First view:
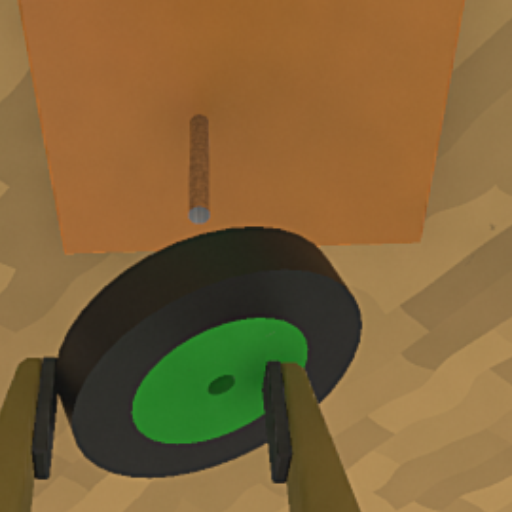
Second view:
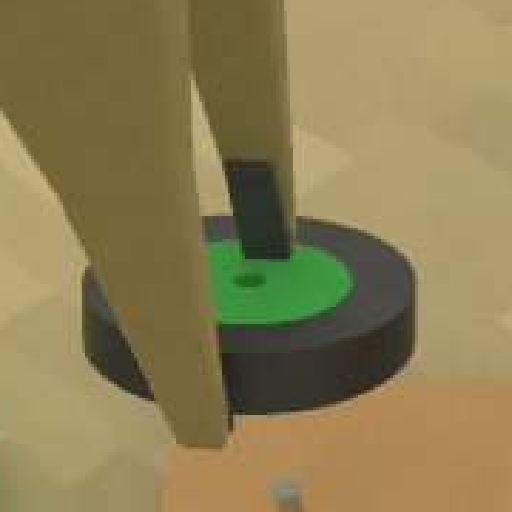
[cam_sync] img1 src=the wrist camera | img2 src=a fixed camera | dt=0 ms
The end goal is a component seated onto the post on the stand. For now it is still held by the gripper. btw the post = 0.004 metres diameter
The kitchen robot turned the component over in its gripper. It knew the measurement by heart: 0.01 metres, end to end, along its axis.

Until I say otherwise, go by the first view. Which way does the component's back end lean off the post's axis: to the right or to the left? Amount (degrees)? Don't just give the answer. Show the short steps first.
Leading end at (197, 338)
10 mm back along its center line: (221, 385)
If it were straight, that would be at (197, 385)
The difference has a component of 24.6 px to the right
At about 6.55 px/mm, that's 24.6 / 6.55 = 3.8 mm
Its back end leans asin(3.8 / 10) = 22° that way, so its leading end points to the left
=> 22 degrees right
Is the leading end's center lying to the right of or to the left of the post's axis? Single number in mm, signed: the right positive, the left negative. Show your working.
Leading end at (197, 338), post at (199, 215)
Gap along the axis ≈ 31.5 mm
Pushed straight on, it lands at (197, 216)
Its miss has a component of 1.4 px to the left
Scale that way ≈ 5.4 px/mm
Offset = 1.4 / 5.4 = 0.3 mm
=> -0.3
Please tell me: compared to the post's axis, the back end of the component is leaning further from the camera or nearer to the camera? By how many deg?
6 degrees further
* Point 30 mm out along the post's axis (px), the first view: (199, 330)
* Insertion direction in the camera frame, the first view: [0.04, -0.71, 0.70]
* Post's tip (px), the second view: (284, 488)
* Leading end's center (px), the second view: (249, 343)
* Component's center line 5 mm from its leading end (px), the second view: (249, 311)
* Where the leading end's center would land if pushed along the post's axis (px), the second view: (286, 489)
